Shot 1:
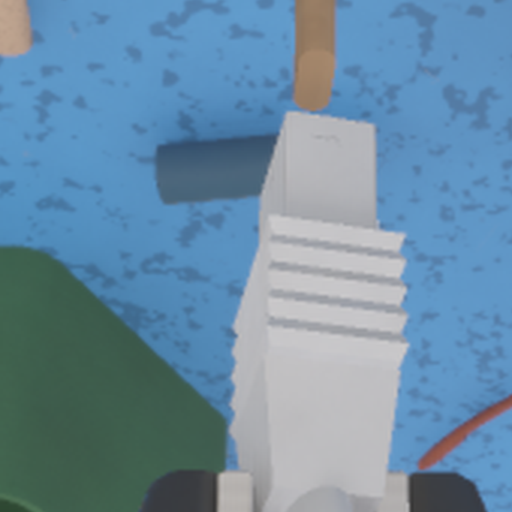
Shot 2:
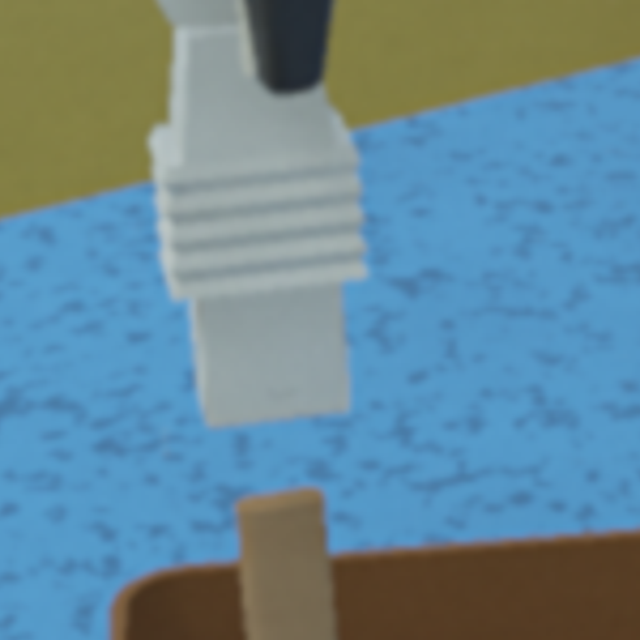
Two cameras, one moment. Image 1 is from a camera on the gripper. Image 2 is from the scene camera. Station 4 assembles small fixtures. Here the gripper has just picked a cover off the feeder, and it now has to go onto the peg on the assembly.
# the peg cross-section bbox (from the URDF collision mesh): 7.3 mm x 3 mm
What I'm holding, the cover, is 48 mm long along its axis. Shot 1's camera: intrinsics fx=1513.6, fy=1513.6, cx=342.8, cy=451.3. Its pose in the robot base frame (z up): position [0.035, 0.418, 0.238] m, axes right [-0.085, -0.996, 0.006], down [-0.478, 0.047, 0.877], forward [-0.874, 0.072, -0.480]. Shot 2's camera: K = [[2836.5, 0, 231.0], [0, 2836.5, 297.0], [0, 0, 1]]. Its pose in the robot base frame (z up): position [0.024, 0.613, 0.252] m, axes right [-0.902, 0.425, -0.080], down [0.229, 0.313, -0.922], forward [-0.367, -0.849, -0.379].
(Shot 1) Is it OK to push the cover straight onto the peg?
Not yet. Roll the cover 6° anticlockwise, as seen from its rear end. Then push it straight on.
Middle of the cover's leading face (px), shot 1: x=315, y=161
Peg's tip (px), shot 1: x=314, y=80
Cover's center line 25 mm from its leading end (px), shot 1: x=314, y=435
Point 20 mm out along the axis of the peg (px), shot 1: x=313, y=281
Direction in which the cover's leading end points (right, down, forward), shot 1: [0.00, -0.88, 0.48]
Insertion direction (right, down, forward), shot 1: [-0.01, -0.88, 0.48]
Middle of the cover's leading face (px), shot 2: x=274, y=404
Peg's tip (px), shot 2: x=280, y=499
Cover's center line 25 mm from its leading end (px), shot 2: x=249, y=102
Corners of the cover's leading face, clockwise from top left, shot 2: x=197, y=394, x=338, y=377, x=352, y=413, x=207, y=431
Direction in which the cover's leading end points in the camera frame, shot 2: [0.08, 0.92, 0.38]
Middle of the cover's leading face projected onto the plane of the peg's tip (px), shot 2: x=281, y=498
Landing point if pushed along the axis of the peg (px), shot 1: x=316, y=82
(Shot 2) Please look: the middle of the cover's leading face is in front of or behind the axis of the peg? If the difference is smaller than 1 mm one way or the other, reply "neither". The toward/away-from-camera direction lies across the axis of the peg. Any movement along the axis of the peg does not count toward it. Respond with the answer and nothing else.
neither
